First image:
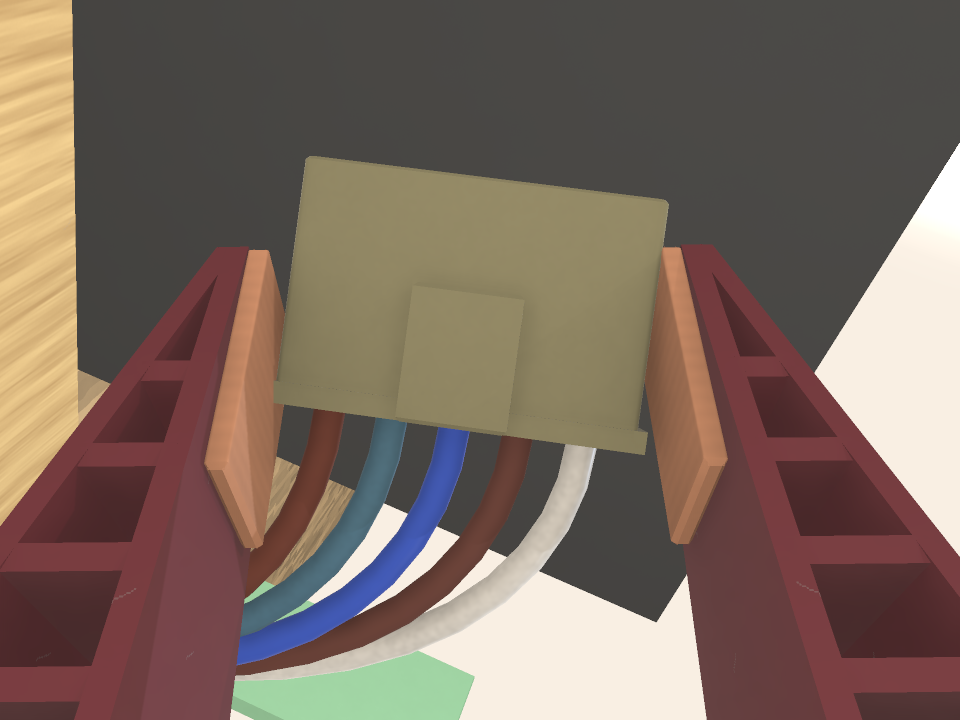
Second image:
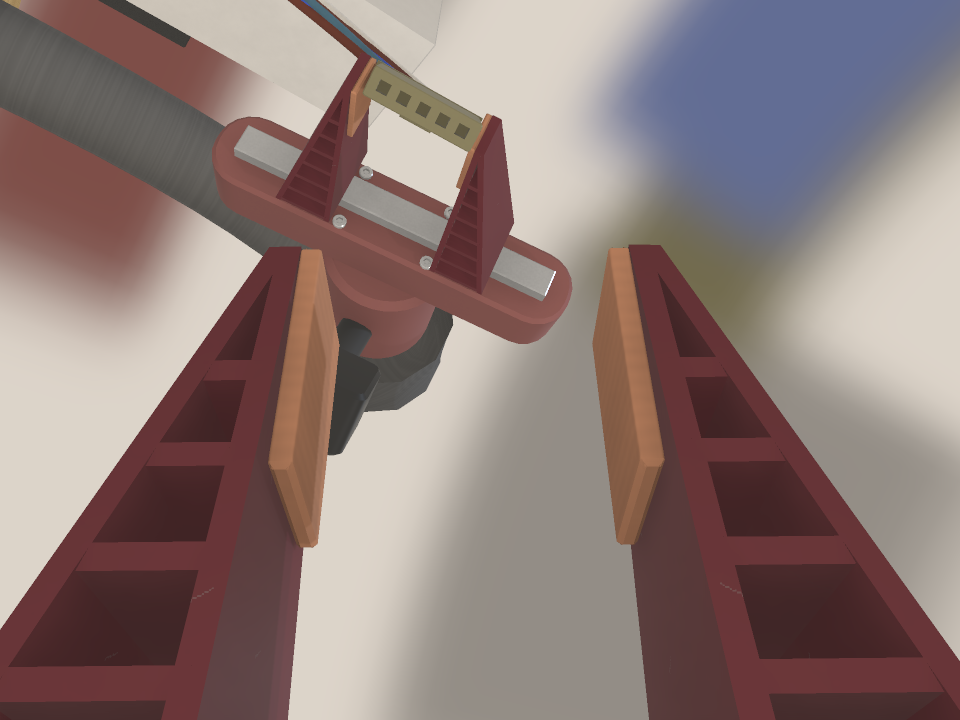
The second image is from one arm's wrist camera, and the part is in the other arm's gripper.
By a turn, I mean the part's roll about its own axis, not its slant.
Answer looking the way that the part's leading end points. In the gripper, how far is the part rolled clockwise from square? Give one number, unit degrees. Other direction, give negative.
-3.8
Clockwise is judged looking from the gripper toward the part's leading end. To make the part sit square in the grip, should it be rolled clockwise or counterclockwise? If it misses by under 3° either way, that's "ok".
Clockwise
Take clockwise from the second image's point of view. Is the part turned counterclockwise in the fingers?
No
